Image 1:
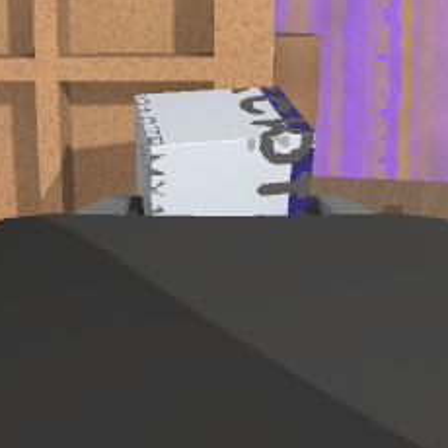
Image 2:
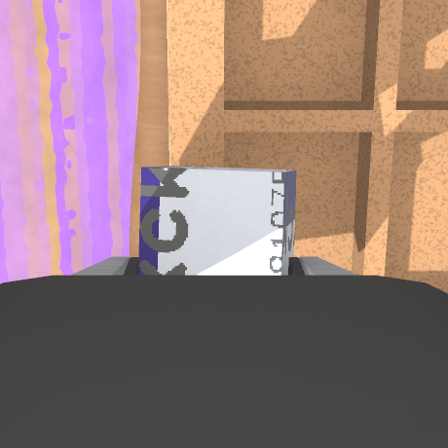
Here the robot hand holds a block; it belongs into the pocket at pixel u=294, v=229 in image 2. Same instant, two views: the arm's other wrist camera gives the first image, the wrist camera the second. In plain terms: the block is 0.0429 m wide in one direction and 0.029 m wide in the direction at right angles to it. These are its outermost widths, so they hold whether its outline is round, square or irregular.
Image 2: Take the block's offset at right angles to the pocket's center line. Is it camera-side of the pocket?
No.
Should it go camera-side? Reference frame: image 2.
Yes.
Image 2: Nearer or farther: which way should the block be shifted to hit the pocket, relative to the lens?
Nearer
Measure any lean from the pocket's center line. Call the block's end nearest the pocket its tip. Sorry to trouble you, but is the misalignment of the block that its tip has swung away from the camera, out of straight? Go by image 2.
Yes
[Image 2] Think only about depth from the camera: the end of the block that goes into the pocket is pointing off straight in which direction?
Away from the camera
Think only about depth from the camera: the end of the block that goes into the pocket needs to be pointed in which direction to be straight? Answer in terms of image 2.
Toward the camera
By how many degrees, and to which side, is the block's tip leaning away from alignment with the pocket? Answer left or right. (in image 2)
10 degrees, right
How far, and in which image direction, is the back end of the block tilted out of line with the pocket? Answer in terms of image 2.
10° to the left
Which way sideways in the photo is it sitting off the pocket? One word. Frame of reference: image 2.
left
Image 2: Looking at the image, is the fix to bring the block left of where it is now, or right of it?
The fix is to bring it right.
